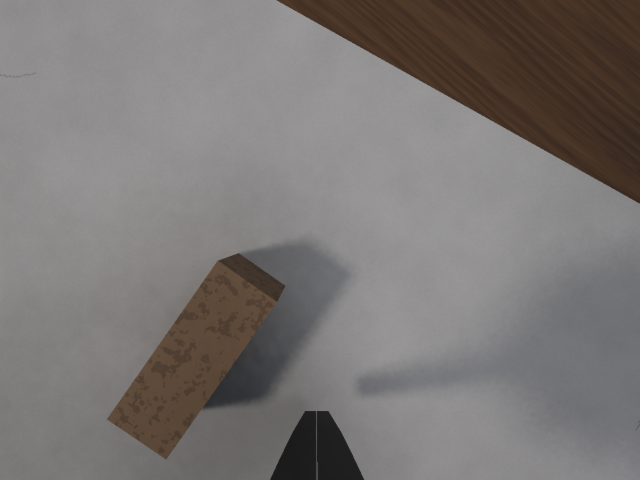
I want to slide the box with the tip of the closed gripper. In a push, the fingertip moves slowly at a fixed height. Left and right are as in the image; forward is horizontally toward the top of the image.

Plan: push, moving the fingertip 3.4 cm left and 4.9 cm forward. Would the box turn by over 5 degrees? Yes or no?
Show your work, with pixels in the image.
The push goes from (316, 420) to (225, 289).
In the image, it goes mostly up.
The center of mass is at (206, 344). Projected to the push's height, it's at (201, 349).
The push's line passes right of the center of mass.
Pushing up, right of the center of mass, turns it counterclockwise.
Answer: Yes

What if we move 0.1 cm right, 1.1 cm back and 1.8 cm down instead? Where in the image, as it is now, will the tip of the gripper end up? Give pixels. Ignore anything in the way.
(317, 426)
